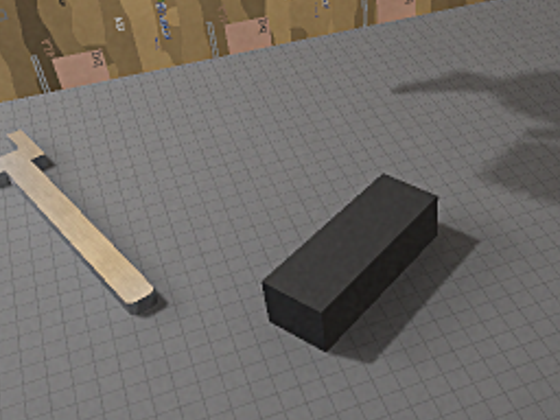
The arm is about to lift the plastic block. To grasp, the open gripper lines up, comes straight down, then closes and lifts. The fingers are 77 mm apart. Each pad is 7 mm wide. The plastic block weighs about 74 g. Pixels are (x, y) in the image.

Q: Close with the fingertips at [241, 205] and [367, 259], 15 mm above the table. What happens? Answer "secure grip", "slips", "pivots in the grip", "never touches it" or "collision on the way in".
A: collision on the way in
